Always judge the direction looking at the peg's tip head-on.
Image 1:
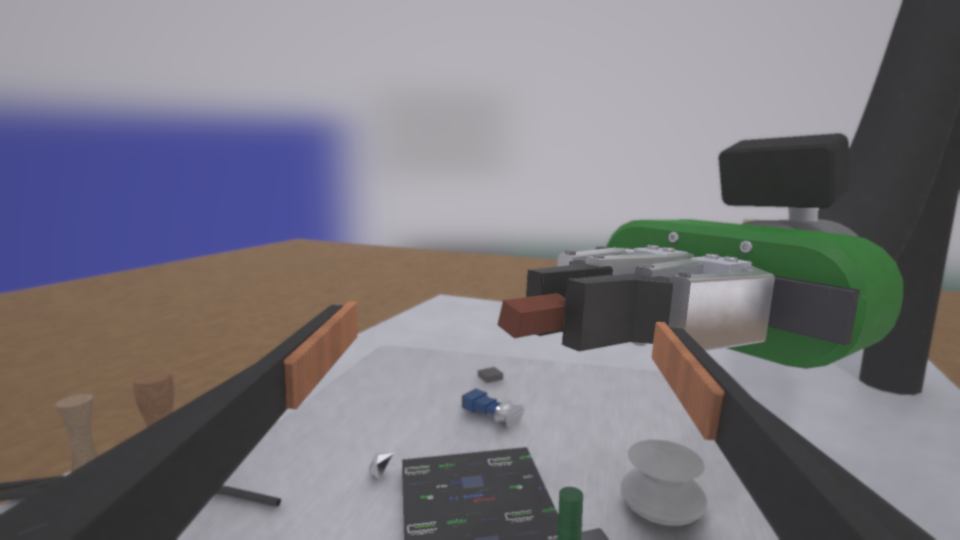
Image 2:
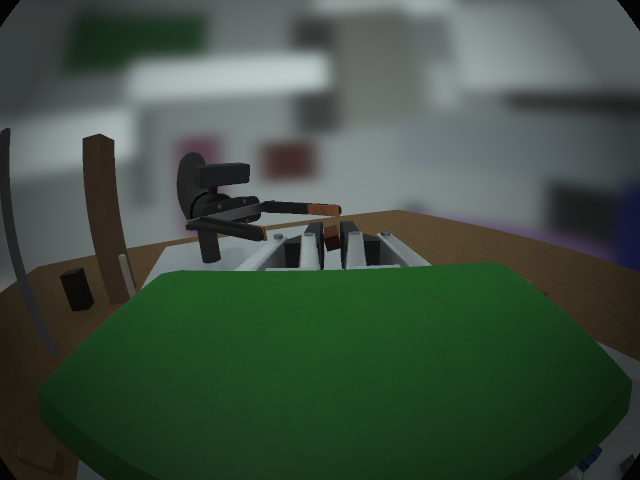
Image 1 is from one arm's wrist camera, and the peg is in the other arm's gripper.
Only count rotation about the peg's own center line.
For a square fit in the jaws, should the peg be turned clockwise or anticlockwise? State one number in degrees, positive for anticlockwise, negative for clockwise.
14
